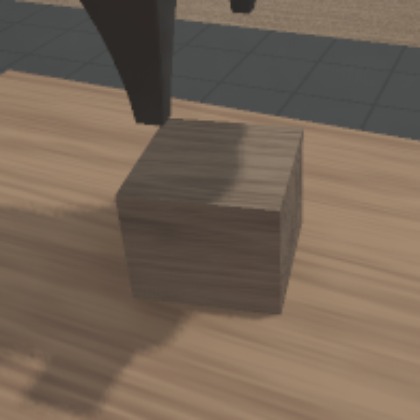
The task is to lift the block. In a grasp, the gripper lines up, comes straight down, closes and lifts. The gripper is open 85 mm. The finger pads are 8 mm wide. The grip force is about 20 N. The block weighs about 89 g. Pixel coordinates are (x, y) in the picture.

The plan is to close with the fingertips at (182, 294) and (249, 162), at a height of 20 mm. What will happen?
It's held firmly, and lifts cleanly.
